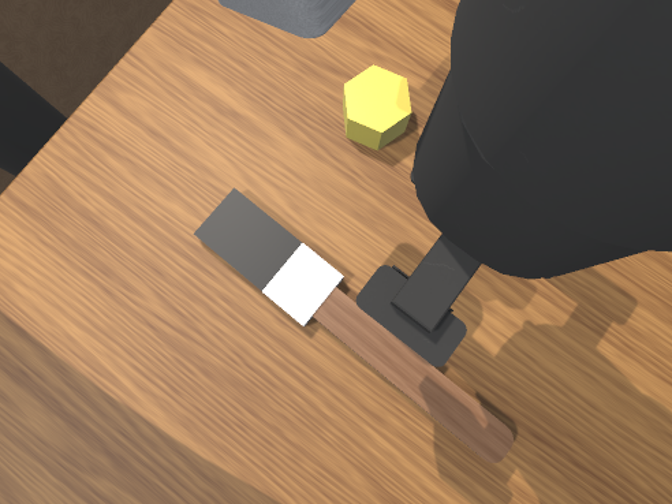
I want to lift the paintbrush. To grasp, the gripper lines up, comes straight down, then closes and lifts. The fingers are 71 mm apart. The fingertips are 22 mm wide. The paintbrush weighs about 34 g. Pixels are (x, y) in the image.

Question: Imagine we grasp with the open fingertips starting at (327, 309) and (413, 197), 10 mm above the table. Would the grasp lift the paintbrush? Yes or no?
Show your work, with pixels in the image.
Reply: Way in: a finger hits the paintbrush at (320, 305).
Answer: No
